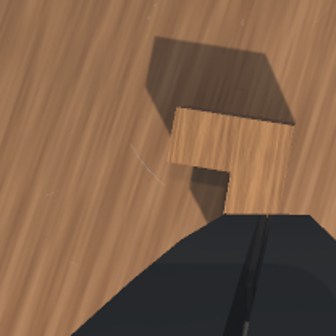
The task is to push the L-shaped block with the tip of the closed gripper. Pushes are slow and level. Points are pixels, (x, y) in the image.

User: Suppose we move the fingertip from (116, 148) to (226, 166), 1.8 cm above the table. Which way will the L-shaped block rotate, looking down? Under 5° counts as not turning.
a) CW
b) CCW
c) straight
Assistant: a
